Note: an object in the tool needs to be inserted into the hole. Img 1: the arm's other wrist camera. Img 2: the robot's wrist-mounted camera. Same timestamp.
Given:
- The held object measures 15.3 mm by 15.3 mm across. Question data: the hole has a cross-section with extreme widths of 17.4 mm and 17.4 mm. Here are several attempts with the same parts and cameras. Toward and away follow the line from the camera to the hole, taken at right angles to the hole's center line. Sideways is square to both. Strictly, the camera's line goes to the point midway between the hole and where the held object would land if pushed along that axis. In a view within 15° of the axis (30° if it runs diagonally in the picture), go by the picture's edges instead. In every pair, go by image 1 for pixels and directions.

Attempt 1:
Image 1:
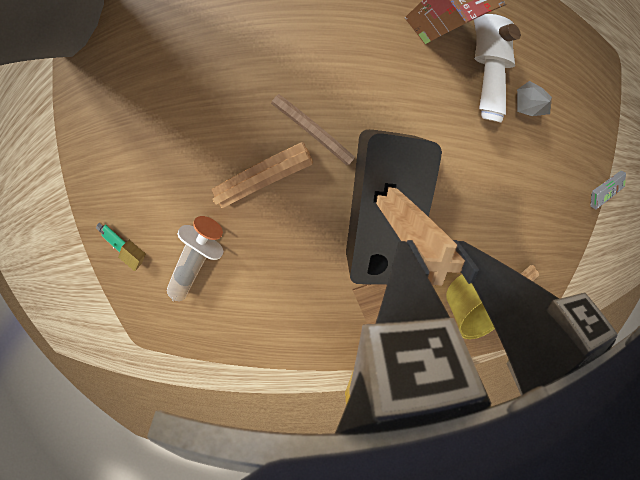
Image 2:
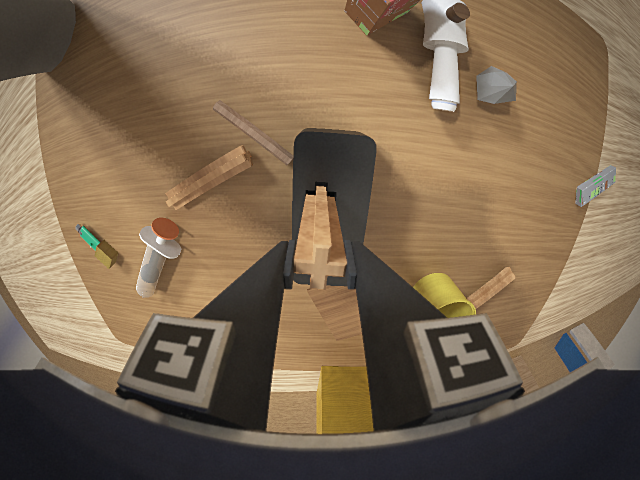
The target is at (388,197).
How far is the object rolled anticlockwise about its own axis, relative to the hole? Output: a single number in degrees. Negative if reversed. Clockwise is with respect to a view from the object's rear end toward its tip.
-2
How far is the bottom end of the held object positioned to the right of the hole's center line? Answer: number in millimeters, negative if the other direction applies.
-0.5
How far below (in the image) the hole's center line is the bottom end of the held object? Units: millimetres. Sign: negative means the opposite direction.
-0.1
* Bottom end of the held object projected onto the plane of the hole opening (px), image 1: (387,197)

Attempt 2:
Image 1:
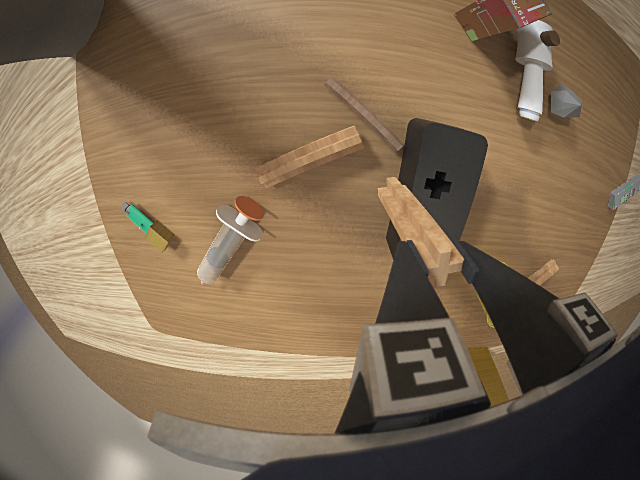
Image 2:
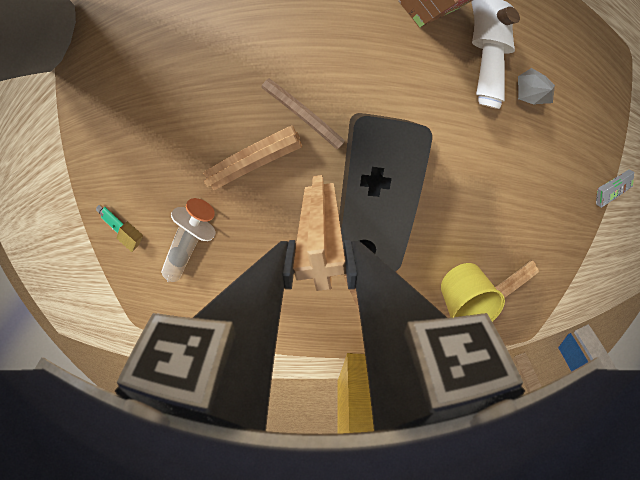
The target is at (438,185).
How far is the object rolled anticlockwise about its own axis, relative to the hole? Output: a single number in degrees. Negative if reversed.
14
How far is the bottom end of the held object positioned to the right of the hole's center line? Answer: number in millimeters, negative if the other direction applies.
-31.0
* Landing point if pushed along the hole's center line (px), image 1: (388,185)

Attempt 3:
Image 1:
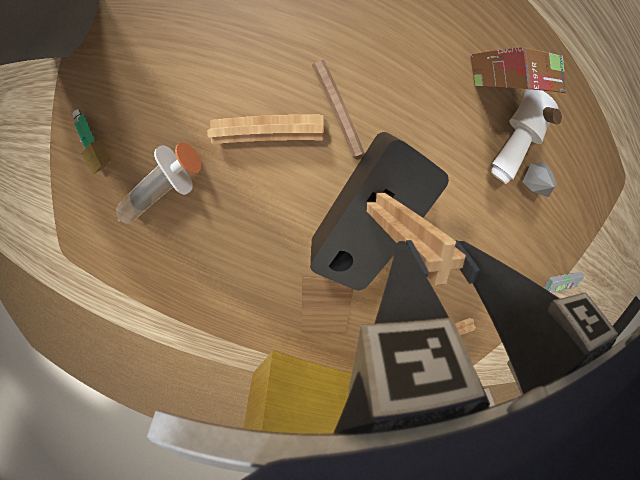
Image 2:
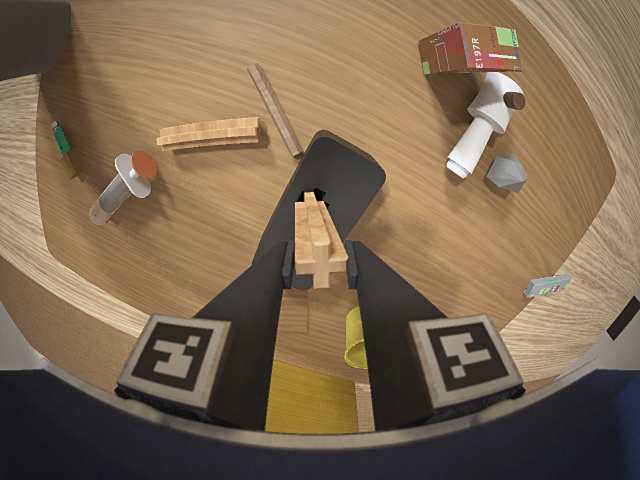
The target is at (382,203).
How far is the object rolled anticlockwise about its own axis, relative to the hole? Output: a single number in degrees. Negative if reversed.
29
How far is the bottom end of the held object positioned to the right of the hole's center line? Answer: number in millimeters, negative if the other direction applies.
-1.9
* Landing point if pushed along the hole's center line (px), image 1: (378,203)
